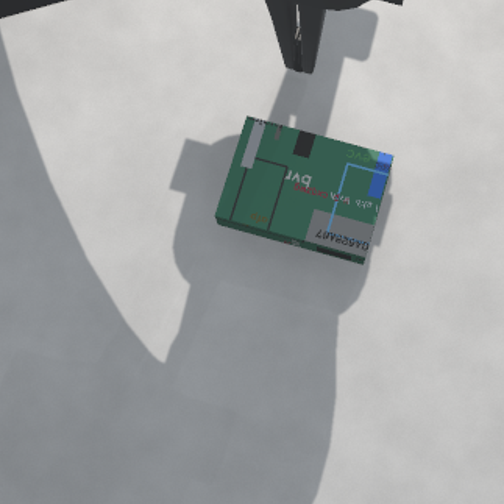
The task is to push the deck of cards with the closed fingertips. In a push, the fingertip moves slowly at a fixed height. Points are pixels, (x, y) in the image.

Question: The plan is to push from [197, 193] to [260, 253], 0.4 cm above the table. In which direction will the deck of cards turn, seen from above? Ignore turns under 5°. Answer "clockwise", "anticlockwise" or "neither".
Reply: anticlockwise
